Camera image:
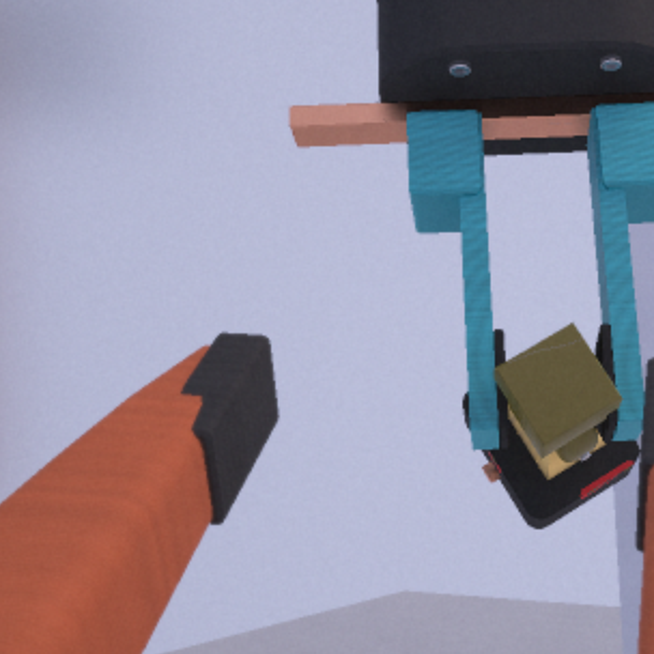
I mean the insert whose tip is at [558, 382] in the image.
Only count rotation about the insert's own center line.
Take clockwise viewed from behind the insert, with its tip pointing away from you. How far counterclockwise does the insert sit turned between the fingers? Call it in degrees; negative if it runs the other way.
-28
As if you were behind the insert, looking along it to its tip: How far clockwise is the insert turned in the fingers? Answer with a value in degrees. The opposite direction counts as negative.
28
